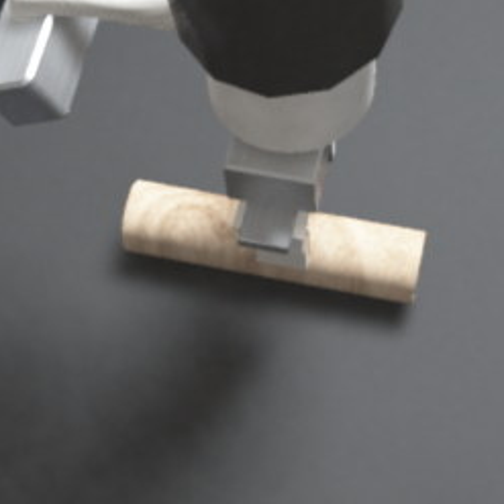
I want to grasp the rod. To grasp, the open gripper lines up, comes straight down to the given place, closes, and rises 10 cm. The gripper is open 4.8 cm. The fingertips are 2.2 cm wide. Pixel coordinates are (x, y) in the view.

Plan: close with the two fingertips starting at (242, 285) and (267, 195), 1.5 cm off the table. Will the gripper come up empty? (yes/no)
no
